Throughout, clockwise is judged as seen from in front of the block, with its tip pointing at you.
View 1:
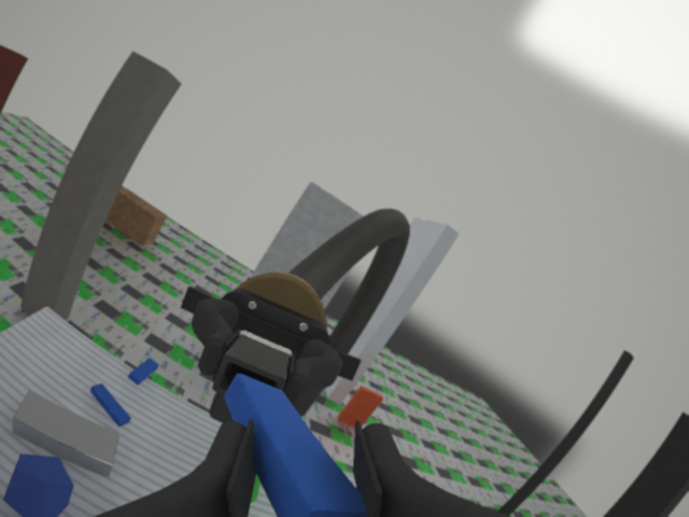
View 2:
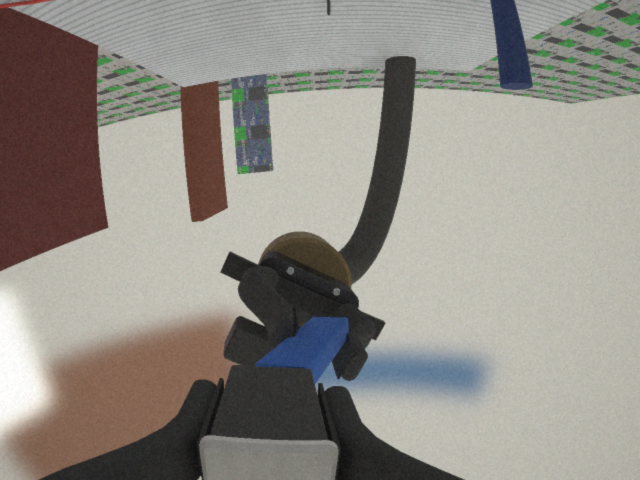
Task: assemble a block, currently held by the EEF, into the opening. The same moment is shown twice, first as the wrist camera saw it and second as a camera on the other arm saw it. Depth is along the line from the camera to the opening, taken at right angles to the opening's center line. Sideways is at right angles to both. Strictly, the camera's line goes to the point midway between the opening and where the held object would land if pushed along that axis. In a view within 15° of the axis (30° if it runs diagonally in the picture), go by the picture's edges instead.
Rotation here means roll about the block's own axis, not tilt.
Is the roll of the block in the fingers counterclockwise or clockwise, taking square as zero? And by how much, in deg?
33° counterclockwise
